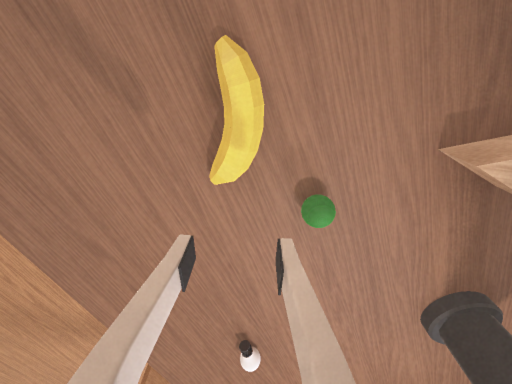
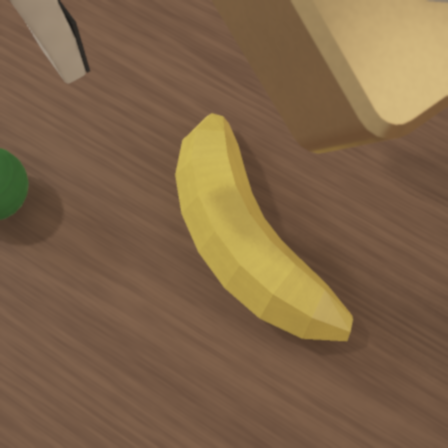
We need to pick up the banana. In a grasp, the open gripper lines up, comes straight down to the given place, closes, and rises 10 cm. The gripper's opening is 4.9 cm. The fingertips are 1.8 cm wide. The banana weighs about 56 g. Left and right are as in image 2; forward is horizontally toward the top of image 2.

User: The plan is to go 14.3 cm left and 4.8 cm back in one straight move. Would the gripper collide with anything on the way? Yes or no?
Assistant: No
